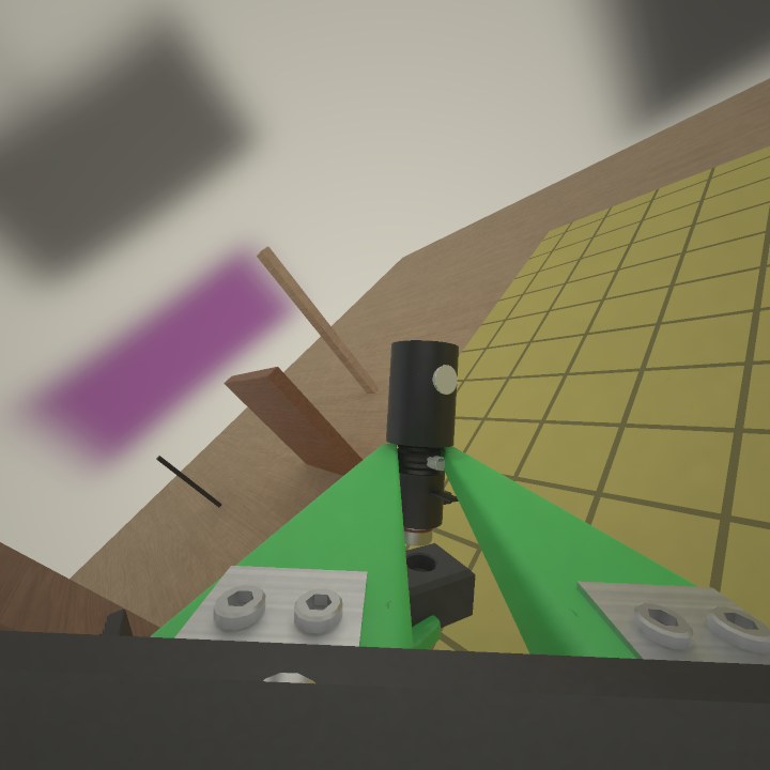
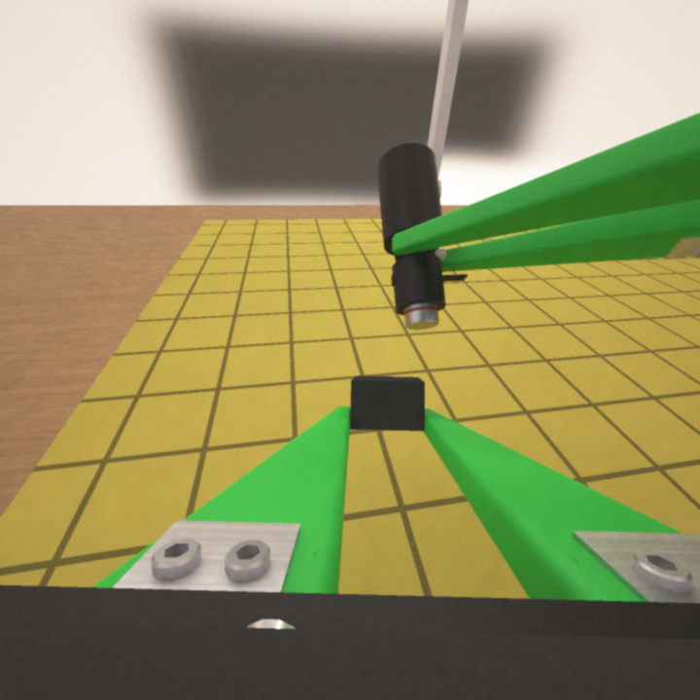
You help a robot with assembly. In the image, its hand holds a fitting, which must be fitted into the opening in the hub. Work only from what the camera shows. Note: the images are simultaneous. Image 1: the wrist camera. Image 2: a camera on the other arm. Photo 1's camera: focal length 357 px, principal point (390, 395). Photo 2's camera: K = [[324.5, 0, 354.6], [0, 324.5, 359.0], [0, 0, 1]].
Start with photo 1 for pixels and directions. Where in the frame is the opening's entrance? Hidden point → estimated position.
(420, 561)

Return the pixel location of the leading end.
(414, 539)

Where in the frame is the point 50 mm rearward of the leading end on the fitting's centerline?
(422, 395)

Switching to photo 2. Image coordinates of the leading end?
(422, 325)

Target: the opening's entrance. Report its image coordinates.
(380, 378)

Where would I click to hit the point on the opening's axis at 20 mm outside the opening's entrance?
(381, 330)

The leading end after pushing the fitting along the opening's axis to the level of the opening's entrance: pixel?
(422, 377)

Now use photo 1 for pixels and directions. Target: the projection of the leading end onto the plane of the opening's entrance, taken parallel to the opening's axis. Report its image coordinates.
(411, 591)

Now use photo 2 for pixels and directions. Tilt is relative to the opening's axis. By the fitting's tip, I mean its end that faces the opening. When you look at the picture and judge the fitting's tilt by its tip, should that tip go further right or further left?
The tip should go further left.

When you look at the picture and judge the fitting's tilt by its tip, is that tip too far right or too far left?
The tip is too far right.

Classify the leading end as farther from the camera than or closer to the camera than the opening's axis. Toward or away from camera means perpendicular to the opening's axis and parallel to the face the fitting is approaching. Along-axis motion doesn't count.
Closer

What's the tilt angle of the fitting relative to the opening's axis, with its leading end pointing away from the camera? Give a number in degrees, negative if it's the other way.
-3

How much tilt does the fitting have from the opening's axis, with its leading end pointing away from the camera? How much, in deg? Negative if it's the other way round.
-3
